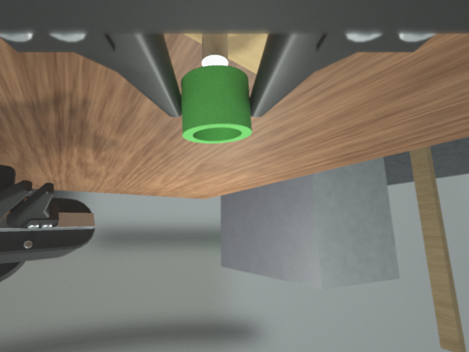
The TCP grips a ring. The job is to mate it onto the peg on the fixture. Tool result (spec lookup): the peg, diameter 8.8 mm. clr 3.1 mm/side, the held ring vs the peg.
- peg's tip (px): (214, 63)
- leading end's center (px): (214, 81)
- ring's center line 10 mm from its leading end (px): (216, 112)
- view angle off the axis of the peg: 56°
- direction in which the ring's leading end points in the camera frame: [-0.05, -0.99, 0.14]
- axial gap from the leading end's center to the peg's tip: 9.4 mm
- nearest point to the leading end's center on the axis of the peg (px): (214, 88)
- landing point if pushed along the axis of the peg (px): (214, 55)
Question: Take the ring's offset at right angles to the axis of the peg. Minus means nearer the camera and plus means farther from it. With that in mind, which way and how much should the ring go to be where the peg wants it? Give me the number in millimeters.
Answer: +4.3 mm
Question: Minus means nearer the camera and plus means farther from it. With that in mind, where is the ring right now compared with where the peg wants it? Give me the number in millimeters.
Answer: -4.3 mm
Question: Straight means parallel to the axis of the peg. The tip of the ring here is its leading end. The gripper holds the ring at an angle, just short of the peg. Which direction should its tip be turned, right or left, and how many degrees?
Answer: Right, 3 degrees
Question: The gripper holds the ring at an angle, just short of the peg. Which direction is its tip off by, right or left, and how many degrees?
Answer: Left, 3 degrees
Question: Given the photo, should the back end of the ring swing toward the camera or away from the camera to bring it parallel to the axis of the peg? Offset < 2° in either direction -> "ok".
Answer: toward
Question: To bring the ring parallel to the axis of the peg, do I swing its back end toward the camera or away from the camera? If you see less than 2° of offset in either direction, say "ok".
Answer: toward
